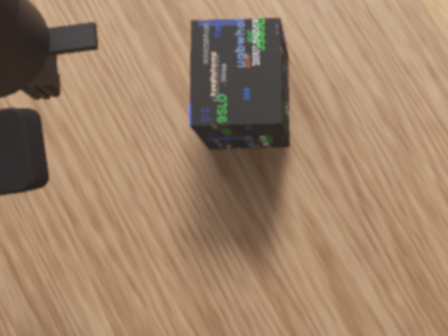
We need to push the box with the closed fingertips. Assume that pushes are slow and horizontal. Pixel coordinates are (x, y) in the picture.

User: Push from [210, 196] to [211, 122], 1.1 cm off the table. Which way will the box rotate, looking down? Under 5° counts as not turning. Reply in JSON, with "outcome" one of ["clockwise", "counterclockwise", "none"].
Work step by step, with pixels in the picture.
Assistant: In the picture, it goes mostly up.
The center of mass is at [242, 86]. Projected to the push's height, it's at [247, 97].
The push's line passes left of the center of mass.
Pushing up, left of the center of mass, turns it clockwise.
Answer: {"outcome": "clockwise"}
